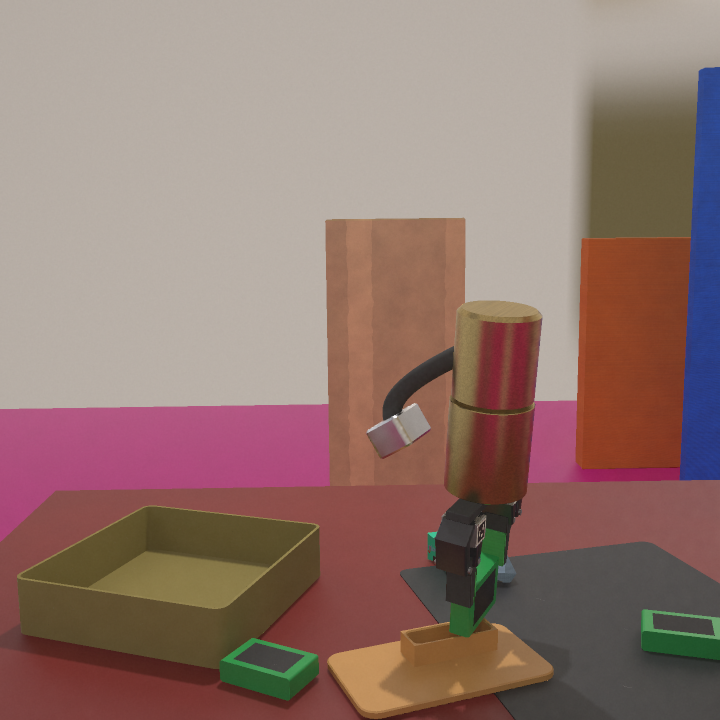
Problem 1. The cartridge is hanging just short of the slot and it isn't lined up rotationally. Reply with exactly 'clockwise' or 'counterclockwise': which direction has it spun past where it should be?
counterclockwise
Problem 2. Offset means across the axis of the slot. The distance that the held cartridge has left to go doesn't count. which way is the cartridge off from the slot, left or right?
right
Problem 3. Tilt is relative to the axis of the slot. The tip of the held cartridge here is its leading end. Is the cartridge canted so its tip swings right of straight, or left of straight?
Left
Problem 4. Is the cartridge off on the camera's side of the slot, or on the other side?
the other side
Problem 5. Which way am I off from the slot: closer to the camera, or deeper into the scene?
Deeper into the scene.
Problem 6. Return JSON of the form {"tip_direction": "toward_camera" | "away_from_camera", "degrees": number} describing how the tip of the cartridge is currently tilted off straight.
{"tip_direction": "away_from_camera", "degrees": 6}
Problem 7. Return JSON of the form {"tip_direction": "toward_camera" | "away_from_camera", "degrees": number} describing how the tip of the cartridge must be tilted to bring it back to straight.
{"tip_direction": "toward_camera", "degrees": 6}
